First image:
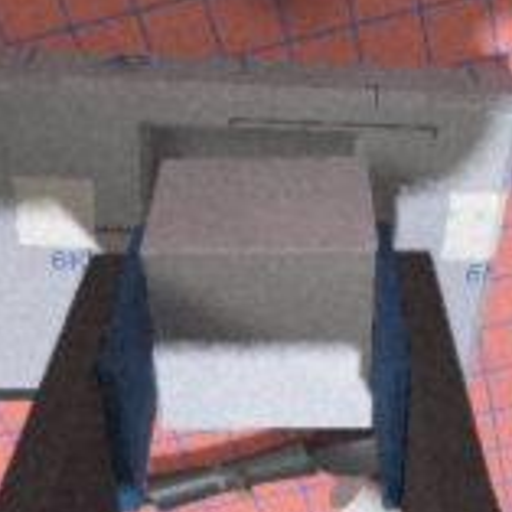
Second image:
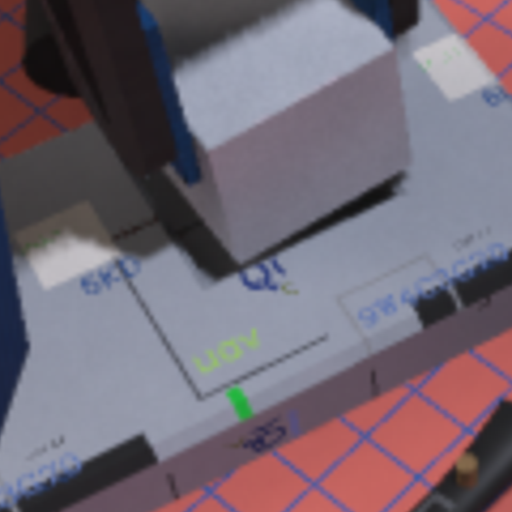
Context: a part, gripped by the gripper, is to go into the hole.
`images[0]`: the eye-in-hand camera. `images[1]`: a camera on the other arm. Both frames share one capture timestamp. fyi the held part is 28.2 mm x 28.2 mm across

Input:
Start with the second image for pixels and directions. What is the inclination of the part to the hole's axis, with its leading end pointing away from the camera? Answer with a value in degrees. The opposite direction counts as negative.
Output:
1
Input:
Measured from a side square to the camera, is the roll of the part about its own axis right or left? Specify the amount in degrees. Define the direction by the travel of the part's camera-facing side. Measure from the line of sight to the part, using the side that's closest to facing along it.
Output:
Right, 21 deg
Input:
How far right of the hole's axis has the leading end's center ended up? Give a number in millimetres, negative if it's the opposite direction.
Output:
3.0
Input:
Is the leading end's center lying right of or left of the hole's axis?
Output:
Right
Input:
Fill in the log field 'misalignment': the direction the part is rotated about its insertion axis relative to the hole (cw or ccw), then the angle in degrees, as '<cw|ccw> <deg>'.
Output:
ccw 4
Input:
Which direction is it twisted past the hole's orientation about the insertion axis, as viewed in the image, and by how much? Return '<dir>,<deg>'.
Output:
counterclockwise,4
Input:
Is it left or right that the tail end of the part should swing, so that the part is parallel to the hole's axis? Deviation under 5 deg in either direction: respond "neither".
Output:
neither
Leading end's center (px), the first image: (267, 244)
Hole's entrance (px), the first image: (249, 226)
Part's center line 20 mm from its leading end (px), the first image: (264, 323)
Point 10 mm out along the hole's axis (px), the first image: (249, 262)
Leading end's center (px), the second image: (274, 151)
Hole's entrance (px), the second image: (254, 165)
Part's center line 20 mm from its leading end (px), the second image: (251, 56)
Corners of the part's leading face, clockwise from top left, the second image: (137, 138), (305, 45), (413, 165), (239, 266)
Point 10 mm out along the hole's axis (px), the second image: (245, 118)
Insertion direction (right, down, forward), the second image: [0.02, 0.59, 0.80]
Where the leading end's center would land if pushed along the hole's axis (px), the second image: (276, 163)
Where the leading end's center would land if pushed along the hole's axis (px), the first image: (267, 235)
